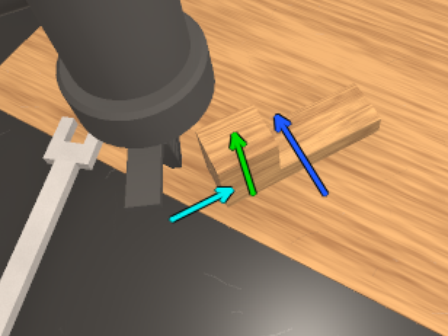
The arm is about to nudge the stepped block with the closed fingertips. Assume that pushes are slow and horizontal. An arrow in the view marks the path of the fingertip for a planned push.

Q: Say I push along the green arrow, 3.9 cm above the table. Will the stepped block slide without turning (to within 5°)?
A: No
